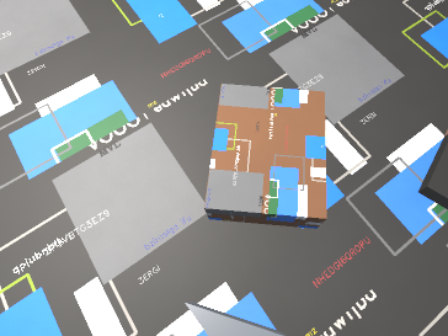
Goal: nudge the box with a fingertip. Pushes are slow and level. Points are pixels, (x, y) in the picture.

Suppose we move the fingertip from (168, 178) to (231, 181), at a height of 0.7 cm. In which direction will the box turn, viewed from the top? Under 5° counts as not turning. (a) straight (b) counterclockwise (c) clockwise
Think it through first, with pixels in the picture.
In the picture, it goes mostly right.
The center of mass is at (267, 154).
The push's line passes below the center of mass.
Pushing right, below the center of mass, turns it counterclockwise.
Answer: b
